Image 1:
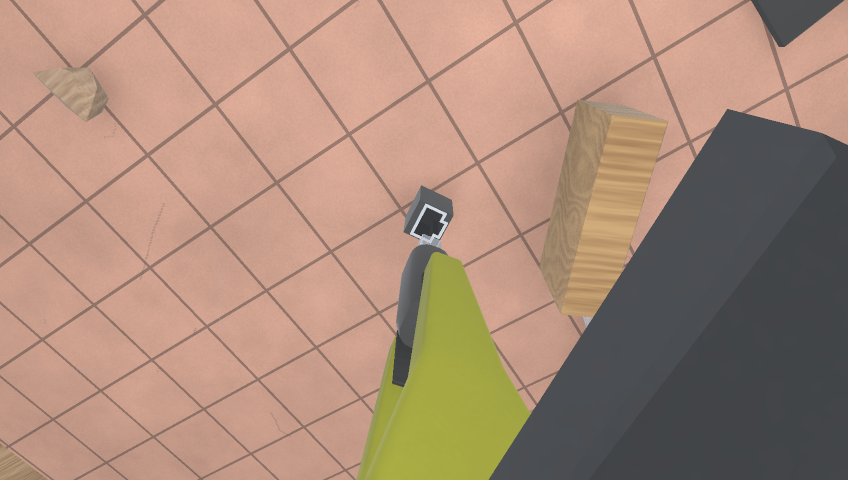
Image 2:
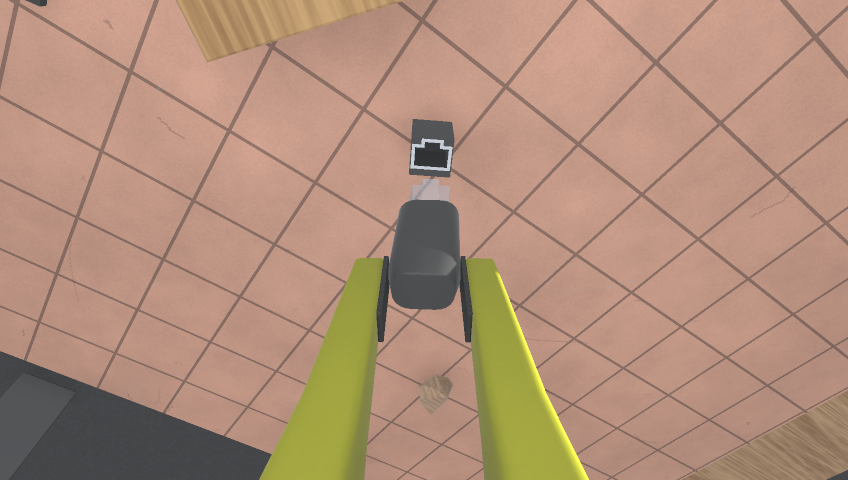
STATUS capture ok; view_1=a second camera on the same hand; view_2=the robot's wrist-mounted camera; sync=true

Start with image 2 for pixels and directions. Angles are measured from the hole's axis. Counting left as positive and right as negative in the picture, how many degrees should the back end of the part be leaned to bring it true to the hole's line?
-3°
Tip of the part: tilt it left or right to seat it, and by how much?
Left by 3°
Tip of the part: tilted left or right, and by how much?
Right by 3°
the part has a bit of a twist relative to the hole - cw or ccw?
ccw
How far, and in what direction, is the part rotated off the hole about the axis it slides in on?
5 degrees counterclockwise
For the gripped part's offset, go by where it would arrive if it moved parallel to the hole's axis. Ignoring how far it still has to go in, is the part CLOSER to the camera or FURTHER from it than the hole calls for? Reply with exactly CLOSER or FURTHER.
FURTHER
